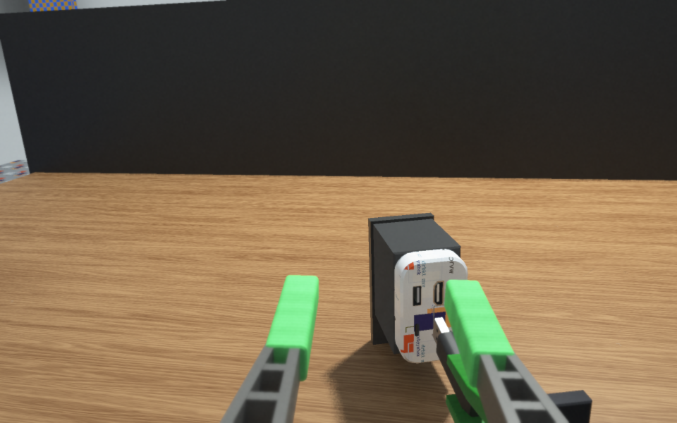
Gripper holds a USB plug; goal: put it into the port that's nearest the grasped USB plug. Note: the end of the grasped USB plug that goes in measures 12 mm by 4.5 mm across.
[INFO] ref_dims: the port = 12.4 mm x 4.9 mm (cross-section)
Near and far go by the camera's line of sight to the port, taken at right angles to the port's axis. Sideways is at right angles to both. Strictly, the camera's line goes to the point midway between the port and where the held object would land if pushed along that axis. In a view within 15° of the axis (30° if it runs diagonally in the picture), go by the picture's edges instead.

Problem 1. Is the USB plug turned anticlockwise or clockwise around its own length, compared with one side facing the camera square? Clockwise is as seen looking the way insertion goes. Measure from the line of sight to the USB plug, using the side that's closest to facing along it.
clockwise
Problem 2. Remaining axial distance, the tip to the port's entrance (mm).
36.0 mm
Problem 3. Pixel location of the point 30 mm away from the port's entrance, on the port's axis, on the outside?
[433, 321]
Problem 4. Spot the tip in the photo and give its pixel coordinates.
[437, 326]
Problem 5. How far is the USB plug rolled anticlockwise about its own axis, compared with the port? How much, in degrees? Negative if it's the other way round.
0.0
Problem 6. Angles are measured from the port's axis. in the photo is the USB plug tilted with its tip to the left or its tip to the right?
right
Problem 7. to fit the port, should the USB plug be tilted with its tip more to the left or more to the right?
left
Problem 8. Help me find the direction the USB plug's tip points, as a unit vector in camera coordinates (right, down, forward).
[-0.16, -0.47, 0.87]
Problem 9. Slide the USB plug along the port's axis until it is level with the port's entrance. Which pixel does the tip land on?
[416, 295]
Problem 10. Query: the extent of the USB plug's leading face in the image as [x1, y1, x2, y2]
[432, 317, 442, 336]
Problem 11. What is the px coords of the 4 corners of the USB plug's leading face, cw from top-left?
[434, 318], [442, 317], [440, 335], [432, 336]
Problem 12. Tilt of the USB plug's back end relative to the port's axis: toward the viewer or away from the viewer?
away
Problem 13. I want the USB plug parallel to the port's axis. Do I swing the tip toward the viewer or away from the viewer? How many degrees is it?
away, 9.4 deg
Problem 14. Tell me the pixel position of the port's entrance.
[417, 295]
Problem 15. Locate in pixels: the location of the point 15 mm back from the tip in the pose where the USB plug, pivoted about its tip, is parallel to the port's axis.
[447, 342]
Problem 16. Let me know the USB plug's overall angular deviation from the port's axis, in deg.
10.9 deg
